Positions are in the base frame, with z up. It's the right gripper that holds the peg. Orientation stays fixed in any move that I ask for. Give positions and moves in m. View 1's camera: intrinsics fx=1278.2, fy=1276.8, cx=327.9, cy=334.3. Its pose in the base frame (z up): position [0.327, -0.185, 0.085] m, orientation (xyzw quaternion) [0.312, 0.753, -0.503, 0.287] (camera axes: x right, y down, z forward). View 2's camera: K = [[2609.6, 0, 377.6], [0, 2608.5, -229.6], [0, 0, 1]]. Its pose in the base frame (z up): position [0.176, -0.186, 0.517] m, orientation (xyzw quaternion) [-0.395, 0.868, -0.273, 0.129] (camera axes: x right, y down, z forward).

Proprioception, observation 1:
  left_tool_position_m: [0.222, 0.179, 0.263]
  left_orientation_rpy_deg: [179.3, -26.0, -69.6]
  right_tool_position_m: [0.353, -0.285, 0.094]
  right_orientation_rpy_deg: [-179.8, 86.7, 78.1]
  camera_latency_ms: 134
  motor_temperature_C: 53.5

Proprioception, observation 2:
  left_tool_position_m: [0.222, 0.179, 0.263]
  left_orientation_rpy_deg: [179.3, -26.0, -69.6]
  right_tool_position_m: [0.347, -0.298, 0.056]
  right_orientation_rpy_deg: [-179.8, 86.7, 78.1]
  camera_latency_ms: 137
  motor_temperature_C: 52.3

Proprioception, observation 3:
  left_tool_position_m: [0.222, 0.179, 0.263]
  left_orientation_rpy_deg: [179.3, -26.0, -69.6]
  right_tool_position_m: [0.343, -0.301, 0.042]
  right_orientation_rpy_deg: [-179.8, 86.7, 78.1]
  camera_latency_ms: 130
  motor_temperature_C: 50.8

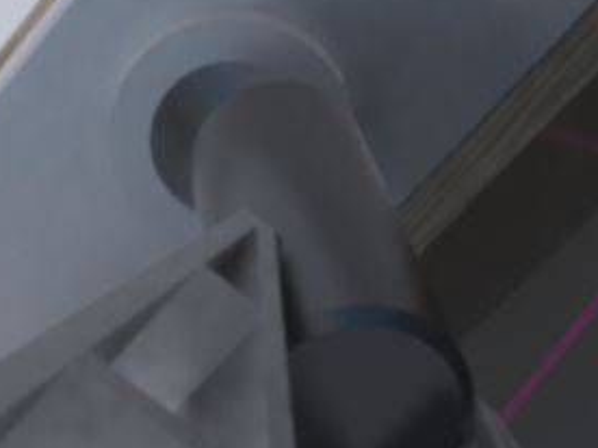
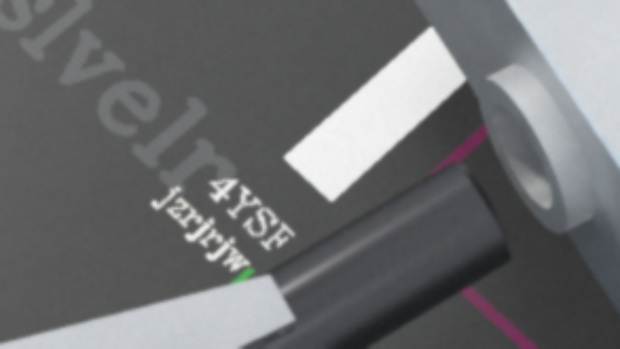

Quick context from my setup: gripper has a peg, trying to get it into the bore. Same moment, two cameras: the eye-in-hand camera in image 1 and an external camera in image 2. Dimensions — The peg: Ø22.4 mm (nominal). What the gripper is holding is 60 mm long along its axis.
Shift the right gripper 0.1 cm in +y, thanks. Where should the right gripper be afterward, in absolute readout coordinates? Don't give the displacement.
[0.343, -0.300, 0.042]
